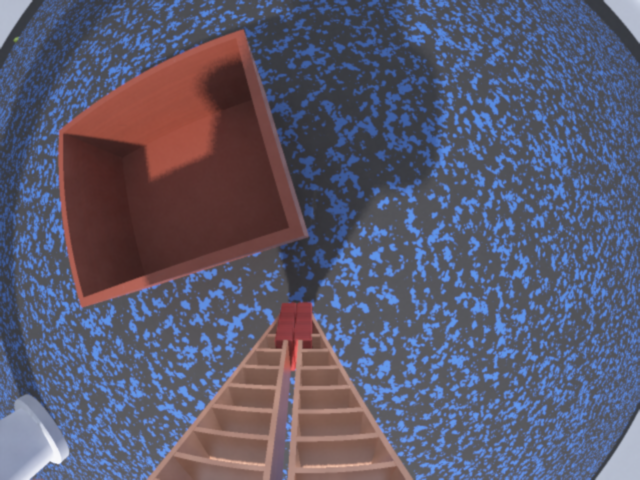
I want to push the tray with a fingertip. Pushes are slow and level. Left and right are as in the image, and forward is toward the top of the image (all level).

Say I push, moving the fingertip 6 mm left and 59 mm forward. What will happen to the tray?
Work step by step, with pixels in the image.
The push goes from (297, 317) to (285, 200).
In the image, it goes mostly up.
The center of mass is at (179, 181). Projected to the push's height, it's at (187, 184).
The push's line passes right of the center of mass.
Pushing up, right of the center of mass, turns it counterclockwise.
Answer: It slides, and turns counterclockwise by about 20° (seen from above).
